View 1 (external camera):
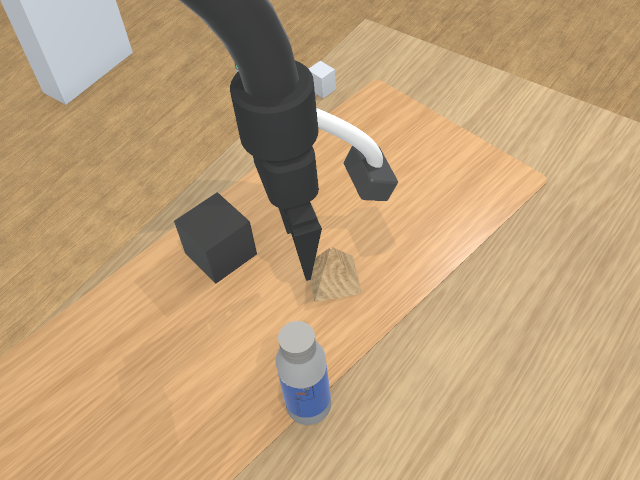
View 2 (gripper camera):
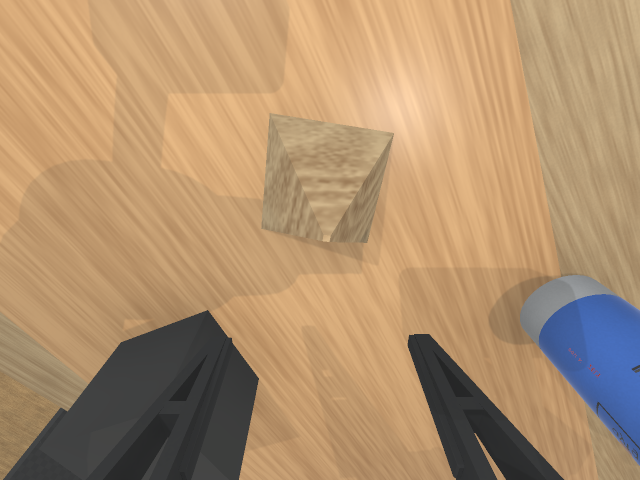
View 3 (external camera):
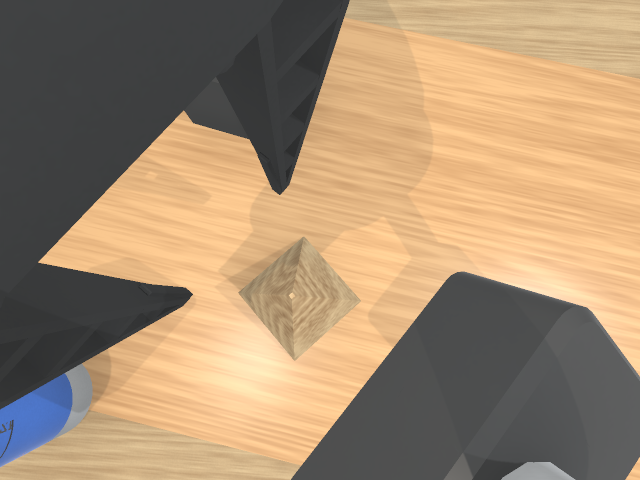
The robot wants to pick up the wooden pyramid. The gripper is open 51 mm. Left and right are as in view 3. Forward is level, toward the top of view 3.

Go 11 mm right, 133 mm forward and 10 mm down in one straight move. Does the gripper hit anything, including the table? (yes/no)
yes
